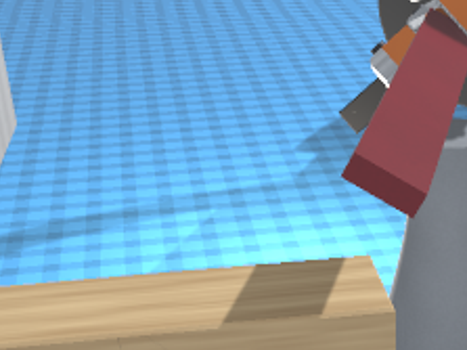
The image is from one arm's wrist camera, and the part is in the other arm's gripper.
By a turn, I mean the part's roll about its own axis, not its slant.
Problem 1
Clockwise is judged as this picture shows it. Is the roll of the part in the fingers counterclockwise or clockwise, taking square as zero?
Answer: Counterclockwise
